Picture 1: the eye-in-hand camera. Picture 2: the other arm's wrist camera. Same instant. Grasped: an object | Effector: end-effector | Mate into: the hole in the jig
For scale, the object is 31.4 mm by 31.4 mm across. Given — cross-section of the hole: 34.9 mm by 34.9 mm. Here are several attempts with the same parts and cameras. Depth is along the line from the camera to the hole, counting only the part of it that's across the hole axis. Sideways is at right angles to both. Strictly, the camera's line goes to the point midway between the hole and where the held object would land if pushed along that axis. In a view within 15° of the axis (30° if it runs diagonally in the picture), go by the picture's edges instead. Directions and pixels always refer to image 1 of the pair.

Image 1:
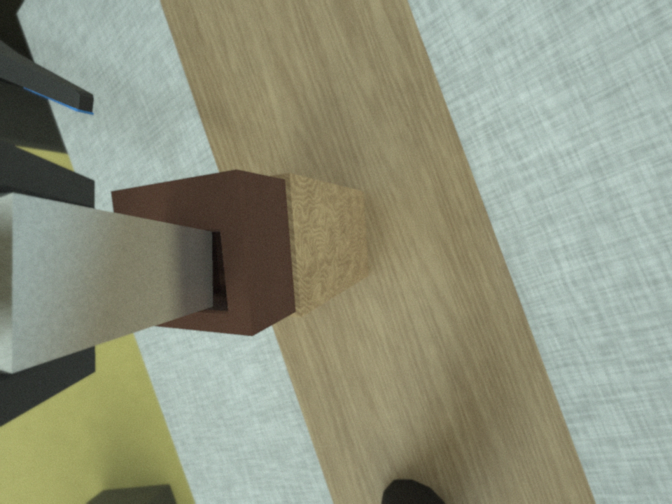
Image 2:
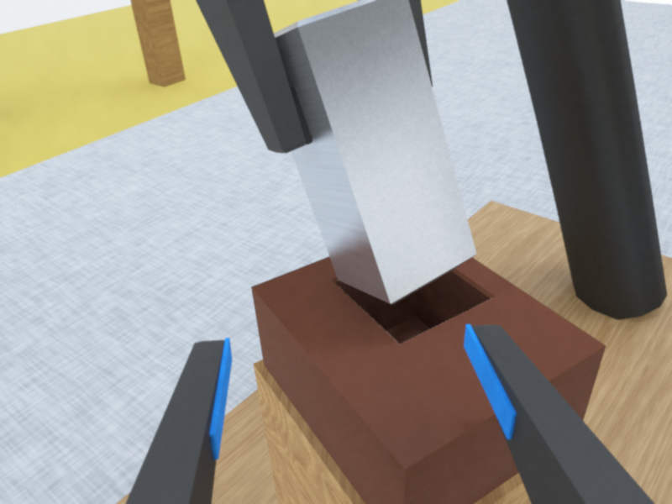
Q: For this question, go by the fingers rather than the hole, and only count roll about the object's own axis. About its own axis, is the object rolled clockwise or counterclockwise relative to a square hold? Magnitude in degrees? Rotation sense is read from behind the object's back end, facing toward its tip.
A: 0°
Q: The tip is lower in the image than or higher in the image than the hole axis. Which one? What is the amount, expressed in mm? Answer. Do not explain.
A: 2 mm higher
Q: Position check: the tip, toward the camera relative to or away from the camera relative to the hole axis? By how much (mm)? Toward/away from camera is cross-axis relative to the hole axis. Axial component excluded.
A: 0 mm
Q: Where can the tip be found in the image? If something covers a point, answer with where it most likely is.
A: (177, 269)
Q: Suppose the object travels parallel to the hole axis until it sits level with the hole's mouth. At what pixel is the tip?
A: (192, 267)
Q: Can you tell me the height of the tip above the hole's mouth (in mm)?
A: 8

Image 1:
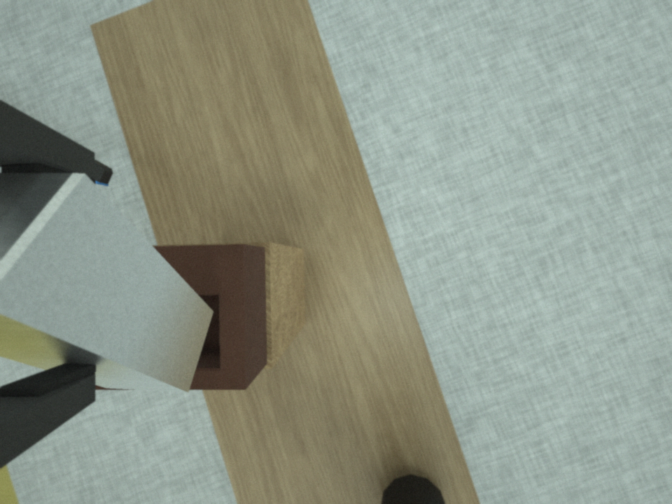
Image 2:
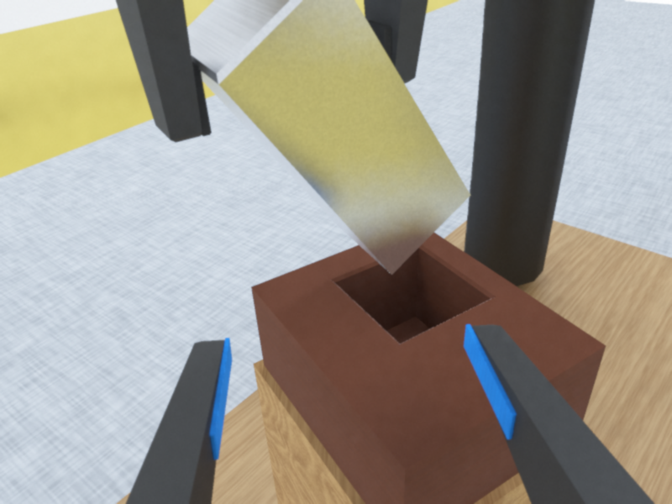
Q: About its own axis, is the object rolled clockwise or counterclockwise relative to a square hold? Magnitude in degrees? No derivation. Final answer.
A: 3° clockwise
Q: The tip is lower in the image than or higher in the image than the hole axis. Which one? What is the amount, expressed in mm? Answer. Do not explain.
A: 3 mm lower
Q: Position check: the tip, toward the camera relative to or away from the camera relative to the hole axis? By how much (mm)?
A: 6 mm toward
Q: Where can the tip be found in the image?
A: (165, 348)
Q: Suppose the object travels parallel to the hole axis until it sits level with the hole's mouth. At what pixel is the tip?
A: (196, 333)
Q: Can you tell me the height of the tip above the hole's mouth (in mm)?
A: 24

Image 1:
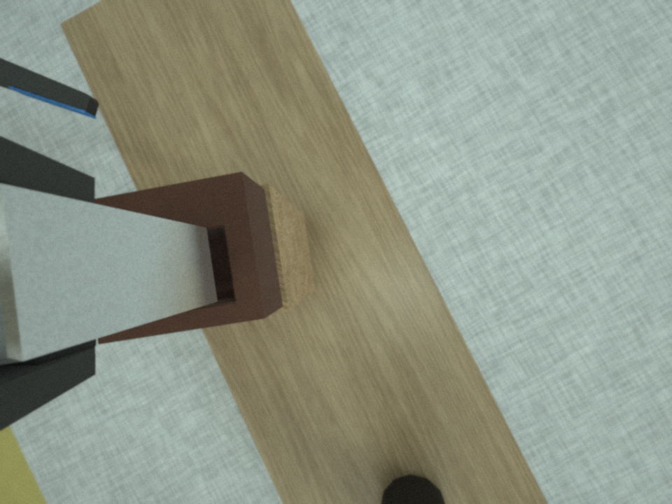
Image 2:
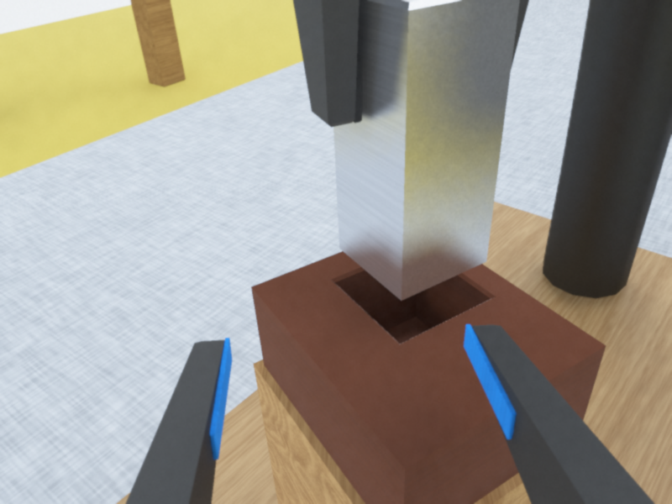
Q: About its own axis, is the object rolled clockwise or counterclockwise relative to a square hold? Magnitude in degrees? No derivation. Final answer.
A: 8° counterclockwise
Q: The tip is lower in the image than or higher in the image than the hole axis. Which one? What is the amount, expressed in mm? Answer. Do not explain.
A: 0 mm
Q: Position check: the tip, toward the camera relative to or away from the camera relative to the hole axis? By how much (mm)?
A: 0 mm
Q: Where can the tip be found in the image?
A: (177, 270)
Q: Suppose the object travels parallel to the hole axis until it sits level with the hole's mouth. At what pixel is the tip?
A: (192, 269)
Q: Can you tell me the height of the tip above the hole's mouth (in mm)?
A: 12
